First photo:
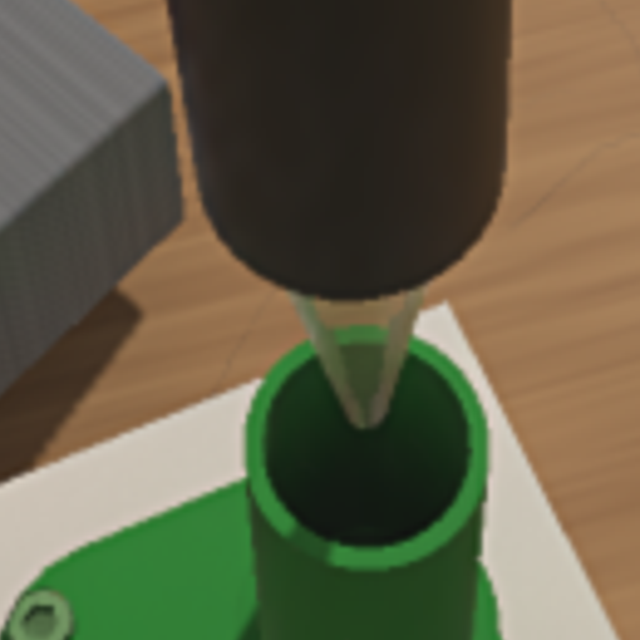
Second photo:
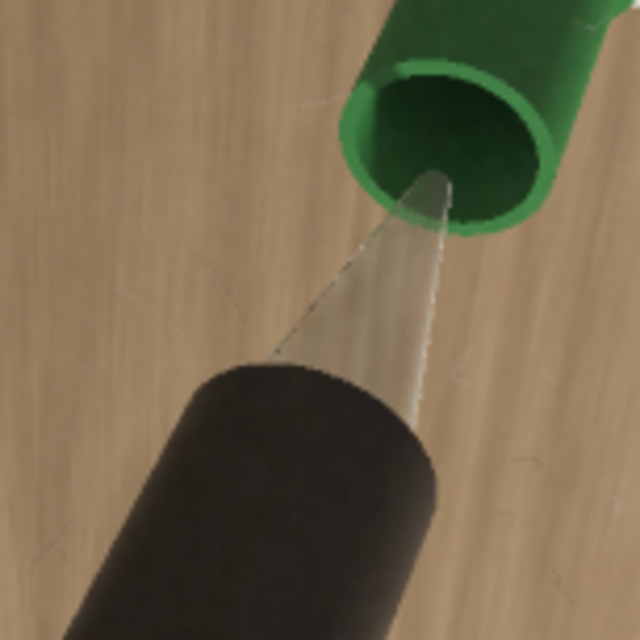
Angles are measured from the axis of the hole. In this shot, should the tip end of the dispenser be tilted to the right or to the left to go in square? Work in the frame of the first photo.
It should be tilted to the left.
